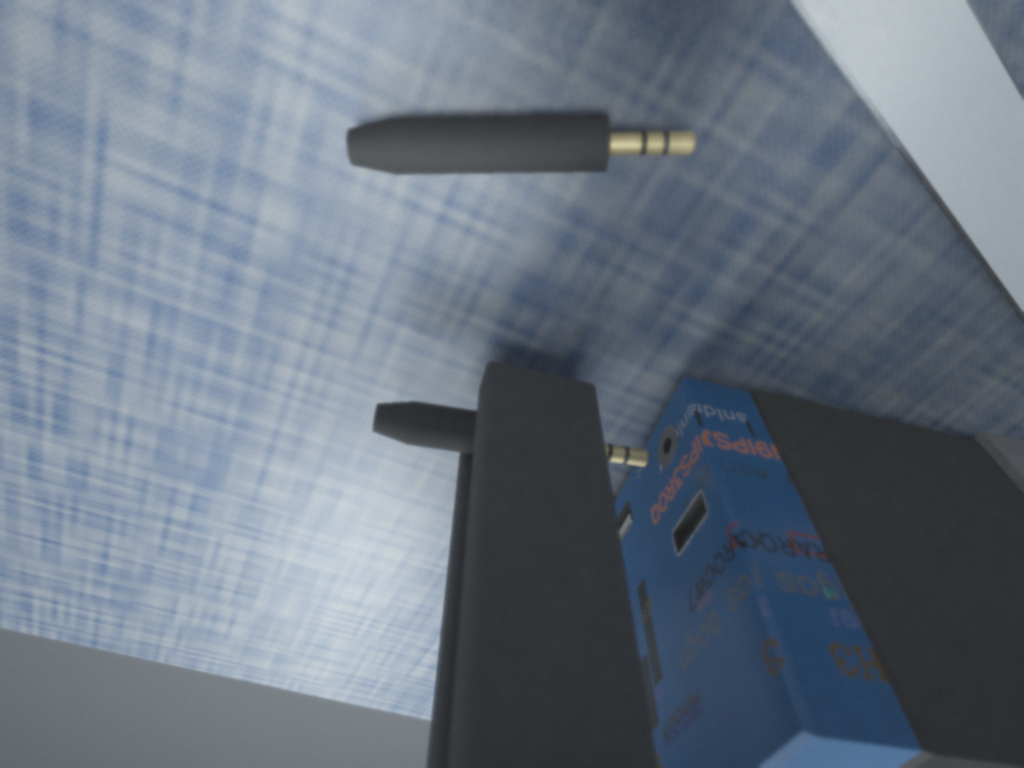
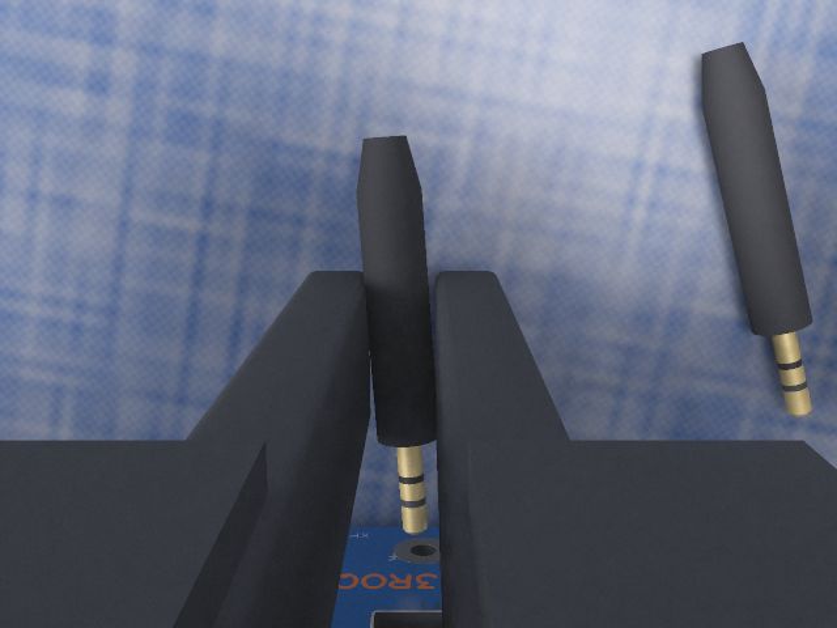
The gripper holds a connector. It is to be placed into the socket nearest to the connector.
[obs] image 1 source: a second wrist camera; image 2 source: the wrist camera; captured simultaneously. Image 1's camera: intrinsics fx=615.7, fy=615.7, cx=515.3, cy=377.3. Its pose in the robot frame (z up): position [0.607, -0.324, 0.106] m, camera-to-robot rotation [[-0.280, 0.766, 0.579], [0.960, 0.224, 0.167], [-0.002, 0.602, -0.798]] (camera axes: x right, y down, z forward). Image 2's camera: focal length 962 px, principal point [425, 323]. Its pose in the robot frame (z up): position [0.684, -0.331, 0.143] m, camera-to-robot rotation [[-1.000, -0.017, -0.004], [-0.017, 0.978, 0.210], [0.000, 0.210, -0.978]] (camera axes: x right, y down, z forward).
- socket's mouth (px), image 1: [667, 445]
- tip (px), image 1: [646, 458]
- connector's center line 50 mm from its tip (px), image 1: [401, 421]
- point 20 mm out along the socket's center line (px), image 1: [576, 426]
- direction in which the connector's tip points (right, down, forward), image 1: [0.98, 0.16, 0.11]
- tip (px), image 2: [415, 530]
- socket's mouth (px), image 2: [423, 550]
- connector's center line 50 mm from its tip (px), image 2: [387, 175]
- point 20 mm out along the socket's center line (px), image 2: [423, 420]
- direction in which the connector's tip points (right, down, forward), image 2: [0.07, 0.98, 0.21]
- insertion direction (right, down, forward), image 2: [0.00, 0.98, 0.21]
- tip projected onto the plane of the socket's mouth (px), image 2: [415, 562]
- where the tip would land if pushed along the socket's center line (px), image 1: [668, 462]

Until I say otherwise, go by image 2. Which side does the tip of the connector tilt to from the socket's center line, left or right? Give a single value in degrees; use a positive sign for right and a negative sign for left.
4

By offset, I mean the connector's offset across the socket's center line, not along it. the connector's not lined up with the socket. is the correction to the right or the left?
to the right

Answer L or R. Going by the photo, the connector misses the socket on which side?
L

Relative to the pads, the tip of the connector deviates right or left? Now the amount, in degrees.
right, 4°

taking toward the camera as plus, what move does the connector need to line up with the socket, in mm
-3.9 mm

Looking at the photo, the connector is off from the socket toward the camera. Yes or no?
Yes

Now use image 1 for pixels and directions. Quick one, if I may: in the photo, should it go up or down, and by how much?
Up, 3.4 mm

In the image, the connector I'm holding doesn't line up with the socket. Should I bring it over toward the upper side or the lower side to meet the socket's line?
upper
